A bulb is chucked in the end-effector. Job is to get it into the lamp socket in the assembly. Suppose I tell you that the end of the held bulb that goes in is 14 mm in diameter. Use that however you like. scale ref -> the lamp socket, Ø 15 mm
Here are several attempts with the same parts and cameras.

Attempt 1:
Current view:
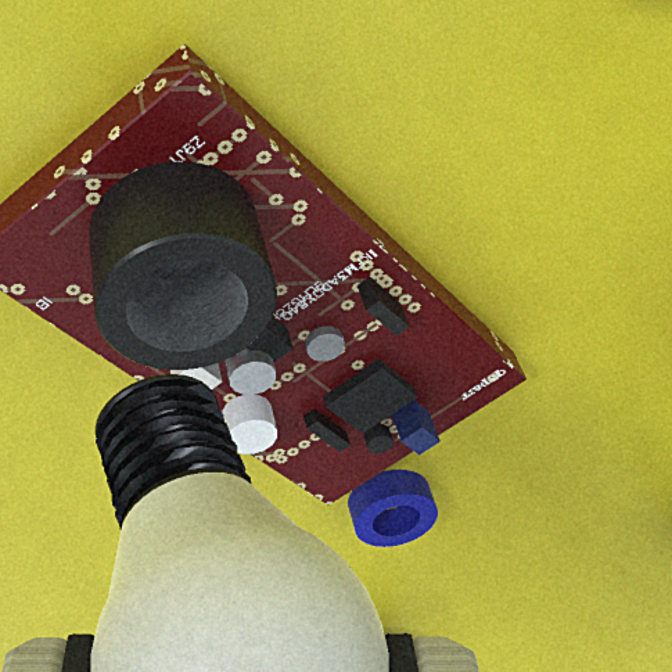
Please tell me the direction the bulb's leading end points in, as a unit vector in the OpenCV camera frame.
[-0.29, -0.61, 0.74]

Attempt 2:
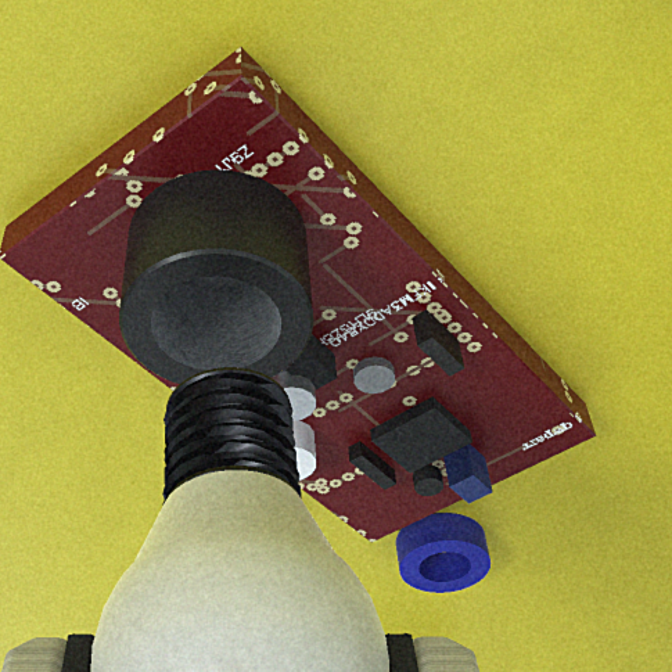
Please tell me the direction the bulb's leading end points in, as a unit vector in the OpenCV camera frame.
[-0.03, -0.64, 0.76]
